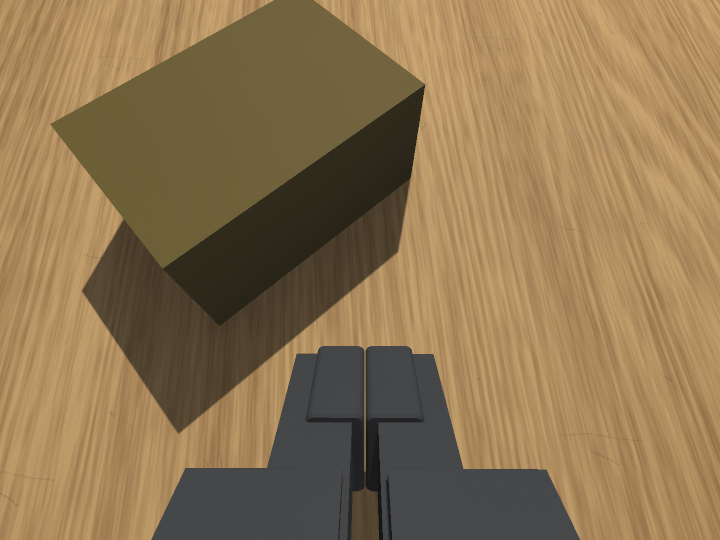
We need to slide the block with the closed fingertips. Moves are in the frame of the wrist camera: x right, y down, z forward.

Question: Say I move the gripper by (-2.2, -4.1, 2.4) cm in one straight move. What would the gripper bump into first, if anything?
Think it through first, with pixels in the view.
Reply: Path of the gripper's tip: (364, 379) to (285, 211)
Height above the table: 2.6 cm to 2.2 cm
After 3.4 cm, a finger hits the block at (249, 236).
Answer: The block
